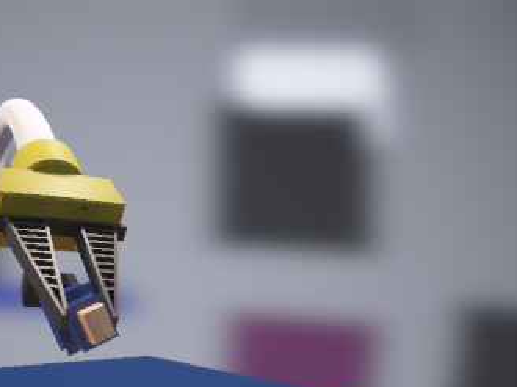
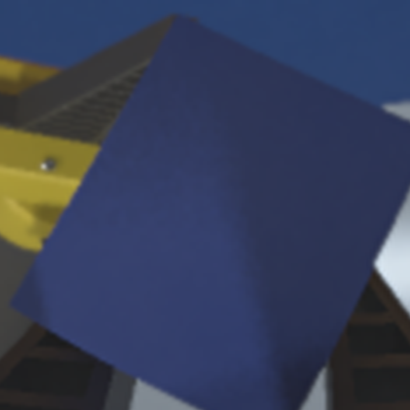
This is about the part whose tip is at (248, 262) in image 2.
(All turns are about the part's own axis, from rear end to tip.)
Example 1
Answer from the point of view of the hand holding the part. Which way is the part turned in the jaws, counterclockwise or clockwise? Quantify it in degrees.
Clockwise, 27 degrees
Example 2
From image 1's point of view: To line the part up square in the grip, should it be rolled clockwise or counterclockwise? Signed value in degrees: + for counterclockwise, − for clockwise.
-27
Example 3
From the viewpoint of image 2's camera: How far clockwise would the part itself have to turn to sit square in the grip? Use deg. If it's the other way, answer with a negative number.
-27
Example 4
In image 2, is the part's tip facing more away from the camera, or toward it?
Away
